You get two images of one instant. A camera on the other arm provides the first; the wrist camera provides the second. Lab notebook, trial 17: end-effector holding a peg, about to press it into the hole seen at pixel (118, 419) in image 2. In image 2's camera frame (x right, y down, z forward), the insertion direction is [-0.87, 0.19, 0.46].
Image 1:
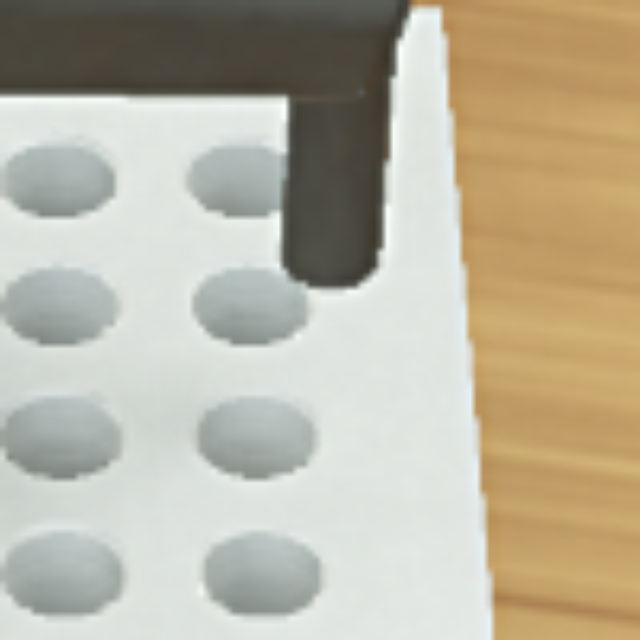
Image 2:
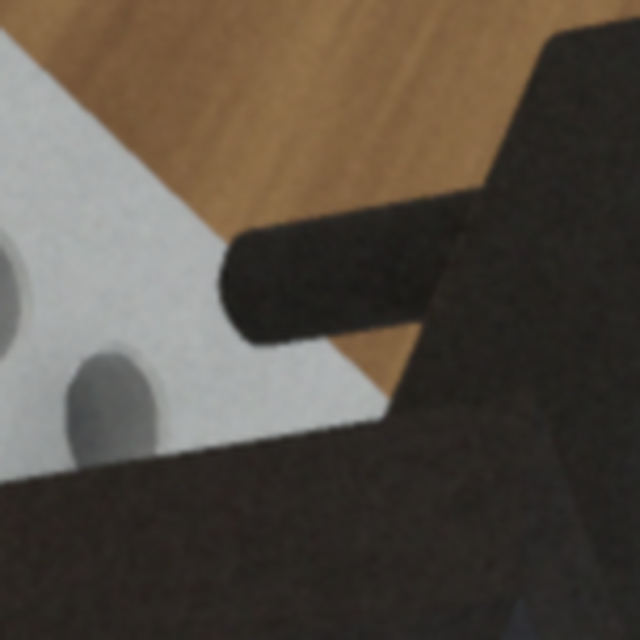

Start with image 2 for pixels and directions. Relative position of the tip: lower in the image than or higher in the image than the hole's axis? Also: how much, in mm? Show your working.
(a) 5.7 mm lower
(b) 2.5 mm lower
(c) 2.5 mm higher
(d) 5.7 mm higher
Tip at (245, 290), hole at (118, 419)
Gap along the axis ≈ 10.0 mm
Pushed straight in, it lands at (99, 315)
Its miss has a component of 106.0 px toward the top of the picture
Scale that way ≈ 18.49 px/mm
Offset = 106.0 / 18.49 = 5.7 mm
Answer: d
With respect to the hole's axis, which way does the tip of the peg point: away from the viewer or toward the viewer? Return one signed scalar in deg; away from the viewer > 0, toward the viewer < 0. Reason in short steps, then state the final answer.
If it were straight, the peg would be seen about 52° from end-on
It's seen about 52° from end-on
Its back end leans 52 - 52 = 0°
Answer: 0
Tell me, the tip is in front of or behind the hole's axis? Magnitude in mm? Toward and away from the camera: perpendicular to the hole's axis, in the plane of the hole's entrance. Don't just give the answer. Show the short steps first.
Image 2: tip at (245, 290), hole at (118, 419)
Image 1: tip at (329, 267), hole at (256, 432)
Let g be the gap along the axis, d the offset away from image 2's camera, and s the offset downward in image 2
s ≈ -5.7 mm
In image 2 it looks 7.2 mm out along the axis: 0.76 g + 0.66 d + 0.02 s = 7.2
In image 1 it looks 10.2 mm out along the axis: 0.74 g - 0.5 d - 0.45 s = 10.2
Solving: g = 10.0 mm, d = -0.4 mm
Answer: 0.4 mm in front
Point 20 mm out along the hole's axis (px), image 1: (269, 180)
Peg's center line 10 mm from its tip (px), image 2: (398, 264)
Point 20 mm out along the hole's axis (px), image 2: (419, 374)
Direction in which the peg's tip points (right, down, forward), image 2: [-0.87, 0.19, 0.46]
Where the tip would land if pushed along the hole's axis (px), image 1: (321, 390)
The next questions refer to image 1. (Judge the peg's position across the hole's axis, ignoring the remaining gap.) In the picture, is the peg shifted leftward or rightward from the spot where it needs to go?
It's shifted rightward.
